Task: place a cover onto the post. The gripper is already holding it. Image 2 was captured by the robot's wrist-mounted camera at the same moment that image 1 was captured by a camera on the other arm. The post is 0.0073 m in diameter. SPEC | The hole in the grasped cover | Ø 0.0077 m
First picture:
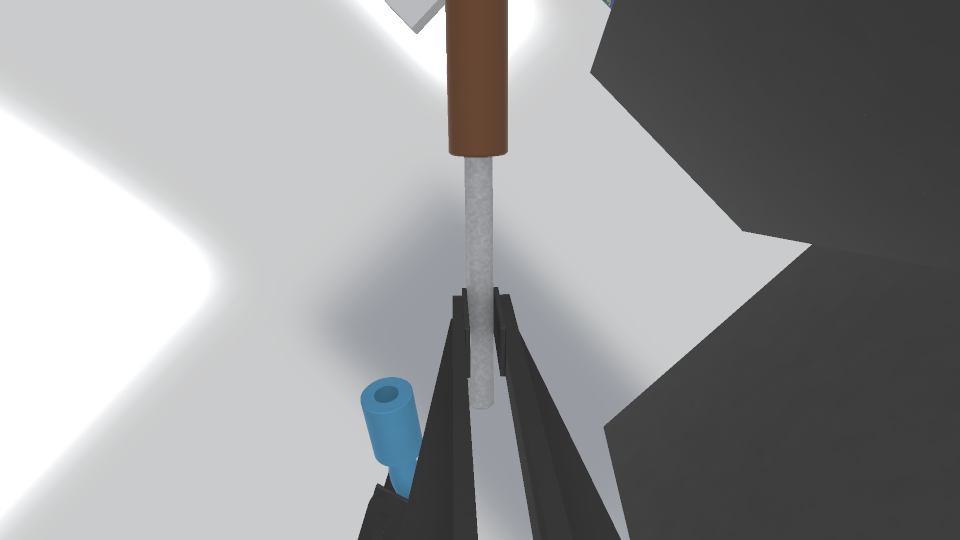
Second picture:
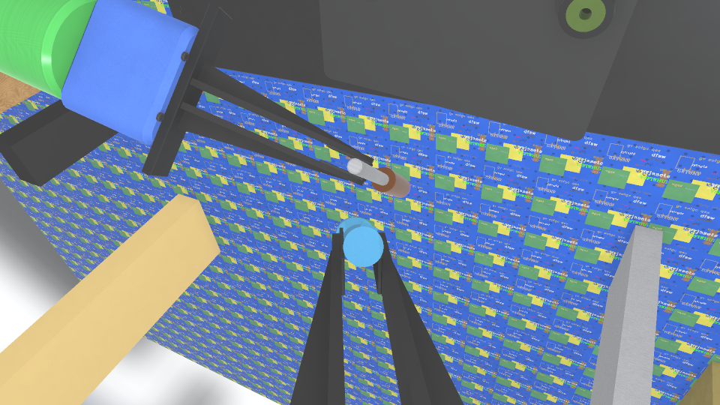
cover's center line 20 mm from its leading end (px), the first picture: (397, 440)
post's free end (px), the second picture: (354, 166)
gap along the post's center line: 2.4 mm
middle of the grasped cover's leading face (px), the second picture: (353, 234)
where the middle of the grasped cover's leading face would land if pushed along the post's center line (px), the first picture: (385, 387)
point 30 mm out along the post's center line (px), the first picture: (482, 494)

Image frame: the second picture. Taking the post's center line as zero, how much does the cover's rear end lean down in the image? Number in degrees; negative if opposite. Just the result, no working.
1

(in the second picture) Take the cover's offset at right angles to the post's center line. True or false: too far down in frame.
True

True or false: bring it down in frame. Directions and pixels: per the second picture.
False

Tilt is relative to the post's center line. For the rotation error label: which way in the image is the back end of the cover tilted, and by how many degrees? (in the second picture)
Right, 16°
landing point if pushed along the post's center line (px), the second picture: (354, 234)
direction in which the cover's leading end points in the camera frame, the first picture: [-0.10, -0.85, -0.52]
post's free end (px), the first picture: (481, 404)
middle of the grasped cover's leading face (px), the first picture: (386, 394)
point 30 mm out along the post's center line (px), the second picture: (336, 157)

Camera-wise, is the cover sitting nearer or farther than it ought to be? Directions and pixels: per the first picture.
farther

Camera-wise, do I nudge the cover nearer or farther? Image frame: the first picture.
nearer
